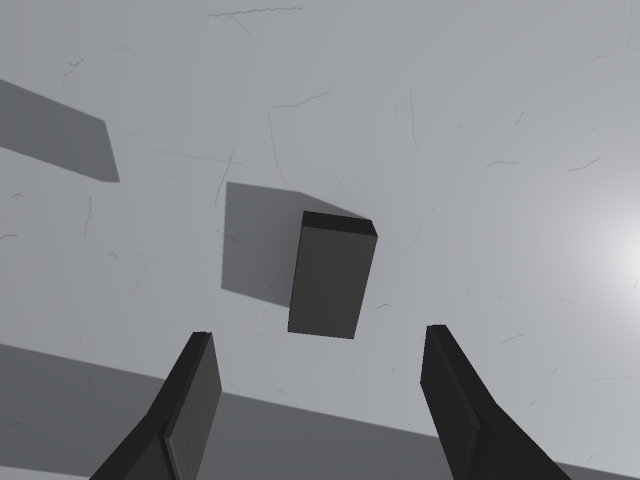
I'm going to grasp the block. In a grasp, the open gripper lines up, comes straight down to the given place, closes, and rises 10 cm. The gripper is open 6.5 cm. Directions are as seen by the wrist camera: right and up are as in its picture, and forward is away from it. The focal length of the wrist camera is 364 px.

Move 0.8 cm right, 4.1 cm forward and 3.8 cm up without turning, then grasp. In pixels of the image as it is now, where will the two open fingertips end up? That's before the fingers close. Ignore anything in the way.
(262, 240) and (413, 236)

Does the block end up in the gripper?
Yes.

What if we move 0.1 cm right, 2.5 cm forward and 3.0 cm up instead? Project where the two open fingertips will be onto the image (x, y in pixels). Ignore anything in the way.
(238, 261) and (406, 256)

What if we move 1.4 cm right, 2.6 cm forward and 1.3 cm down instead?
(271, 373) and (439, 368)

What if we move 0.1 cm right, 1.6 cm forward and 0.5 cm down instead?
(233, 361) and (414, 355)

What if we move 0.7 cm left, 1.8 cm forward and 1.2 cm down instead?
(212, 378) and (389, 372)

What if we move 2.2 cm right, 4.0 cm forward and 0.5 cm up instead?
(295, 317) and (447, 312)

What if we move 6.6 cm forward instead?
(255, 316) and (385, 313)

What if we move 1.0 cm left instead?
(185, 362) and (390, 356)
